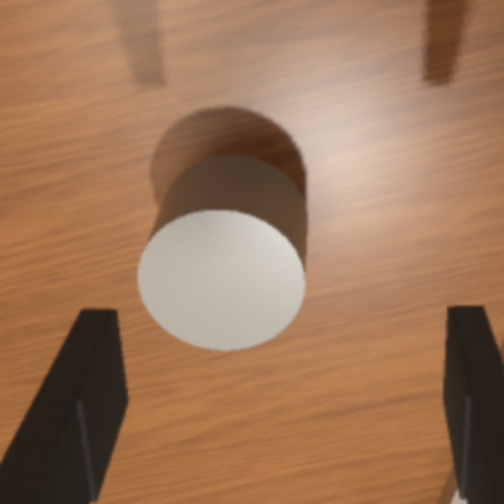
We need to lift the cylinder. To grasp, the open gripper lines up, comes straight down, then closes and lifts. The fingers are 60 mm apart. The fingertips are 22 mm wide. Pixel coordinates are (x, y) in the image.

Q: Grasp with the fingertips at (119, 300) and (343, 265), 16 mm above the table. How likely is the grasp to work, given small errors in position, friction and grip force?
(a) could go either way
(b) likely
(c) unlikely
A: b
